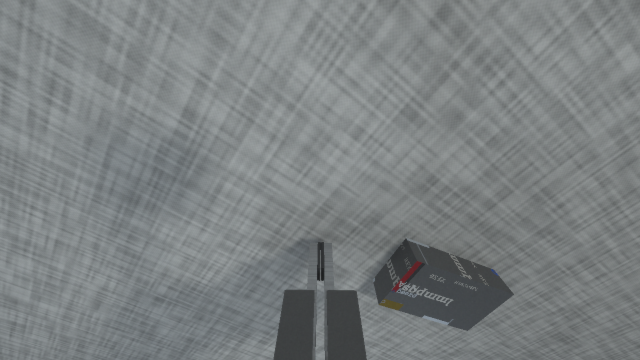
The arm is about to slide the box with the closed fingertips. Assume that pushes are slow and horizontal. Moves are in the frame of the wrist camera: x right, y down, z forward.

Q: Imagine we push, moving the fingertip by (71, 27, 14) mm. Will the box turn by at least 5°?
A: No.
